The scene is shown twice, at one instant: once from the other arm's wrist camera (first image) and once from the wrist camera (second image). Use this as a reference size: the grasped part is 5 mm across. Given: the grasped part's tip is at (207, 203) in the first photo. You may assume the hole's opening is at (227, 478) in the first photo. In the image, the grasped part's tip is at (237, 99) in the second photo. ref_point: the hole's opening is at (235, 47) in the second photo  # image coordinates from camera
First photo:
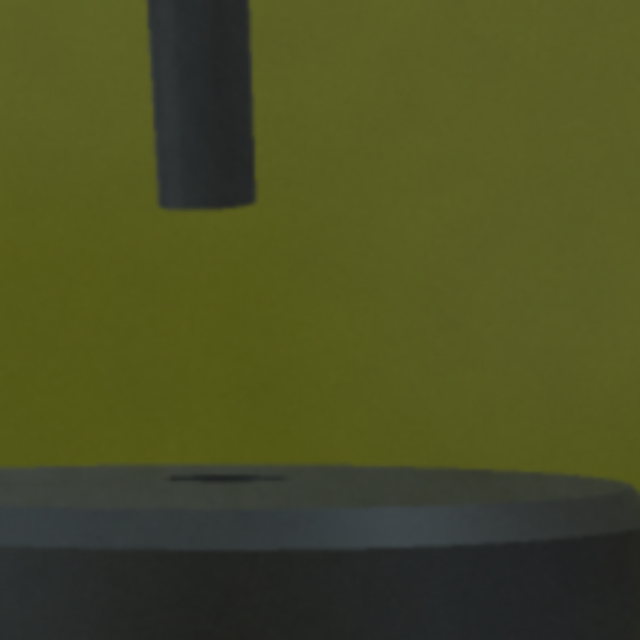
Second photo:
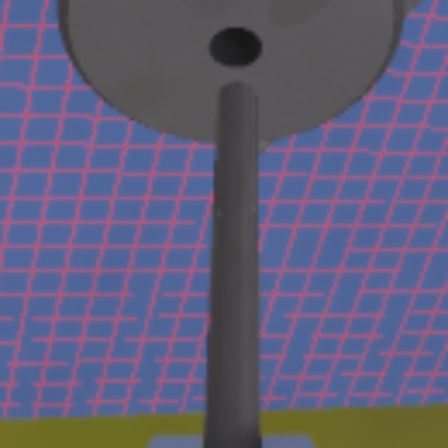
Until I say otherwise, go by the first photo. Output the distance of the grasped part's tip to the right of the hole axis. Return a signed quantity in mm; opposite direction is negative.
-1

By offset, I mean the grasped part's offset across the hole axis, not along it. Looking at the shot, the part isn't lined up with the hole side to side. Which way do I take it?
Right

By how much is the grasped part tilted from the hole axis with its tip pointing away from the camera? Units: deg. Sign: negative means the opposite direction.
12

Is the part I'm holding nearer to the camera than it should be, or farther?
It's nearer than it should be.

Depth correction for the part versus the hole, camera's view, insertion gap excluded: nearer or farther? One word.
farther
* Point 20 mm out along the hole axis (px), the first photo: (227, 91)
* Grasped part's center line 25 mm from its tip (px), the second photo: (235, 214)
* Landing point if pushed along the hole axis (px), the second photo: (237, 26)
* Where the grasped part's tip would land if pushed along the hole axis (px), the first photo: (208, 481)

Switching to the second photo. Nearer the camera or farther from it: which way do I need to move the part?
Farther from it.

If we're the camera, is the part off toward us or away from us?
toward us

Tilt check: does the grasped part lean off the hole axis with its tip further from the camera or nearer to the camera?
Further

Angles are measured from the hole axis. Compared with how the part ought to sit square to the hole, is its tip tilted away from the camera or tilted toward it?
Away from the camera
